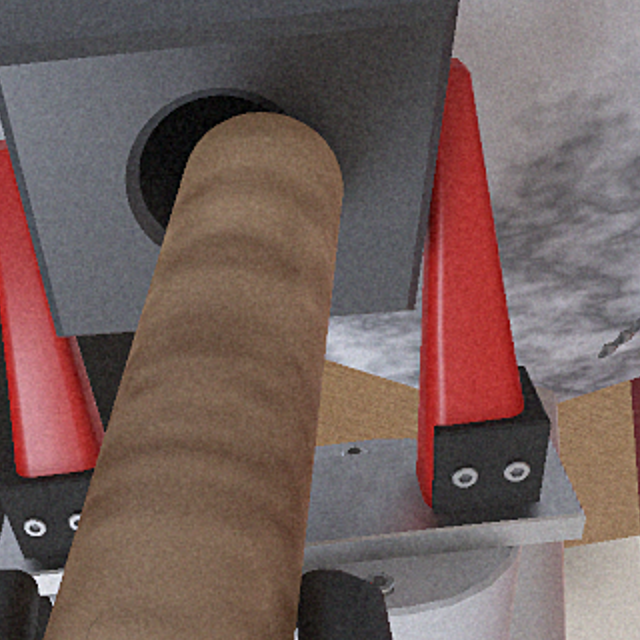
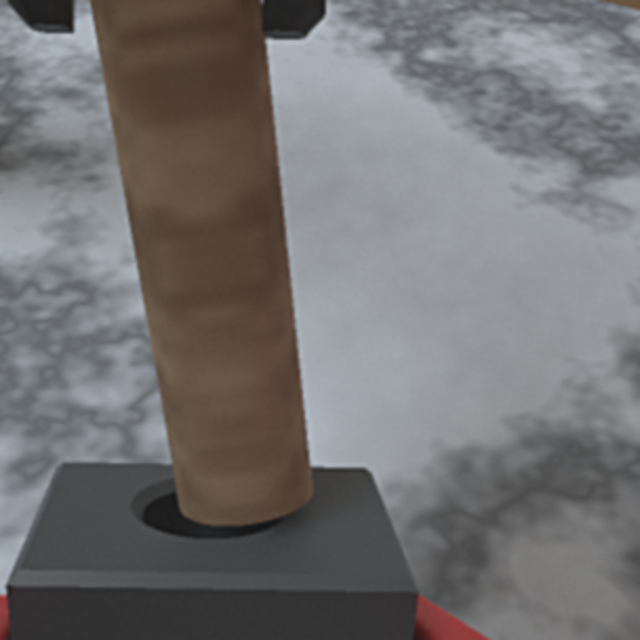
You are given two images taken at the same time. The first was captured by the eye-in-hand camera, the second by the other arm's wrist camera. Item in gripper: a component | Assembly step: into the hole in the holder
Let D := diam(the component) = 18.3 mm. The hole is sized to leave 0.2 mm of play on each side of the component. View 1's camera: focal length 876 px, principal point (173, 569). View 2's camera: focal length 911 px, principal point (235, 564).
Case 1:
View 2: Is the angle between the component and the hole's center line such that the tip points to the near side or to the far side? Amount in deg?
0°
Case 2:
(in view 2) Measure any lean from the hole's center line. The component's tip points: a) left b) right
b
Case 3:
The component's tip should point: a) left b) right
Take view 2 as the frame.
a
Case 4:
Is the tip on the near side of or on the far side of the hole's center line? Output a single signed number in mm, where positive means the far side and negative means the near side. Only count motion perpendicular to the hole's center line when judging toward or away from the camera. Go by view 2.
-0.5
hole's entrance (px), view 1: (218, 183)
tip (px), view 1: (261, 192)
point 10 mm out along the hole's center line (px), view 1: (220, 234)
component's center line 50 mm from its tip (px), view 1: (193, 530)
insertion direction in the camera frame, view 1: [0.01, -0.81, 0.59]
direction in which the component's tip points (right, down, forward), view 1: [0.17, -0.80, 0.57]
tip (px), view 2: (245, 496)
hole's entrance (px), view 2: (209, 504)
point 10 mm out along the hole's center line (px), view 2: (210, 435)
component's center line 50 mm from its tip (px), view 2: (188, 86)
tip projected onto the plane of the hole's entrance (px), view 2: (245, 507)
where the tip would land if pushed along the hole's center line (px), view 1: (261, 184)
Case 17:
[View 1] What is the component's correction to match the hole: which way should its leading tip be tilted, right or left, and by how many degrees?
Left, 9 degrees
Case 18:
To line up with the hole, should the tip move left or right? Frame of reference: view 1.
left
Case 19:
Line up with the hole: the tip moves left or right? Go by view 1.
left
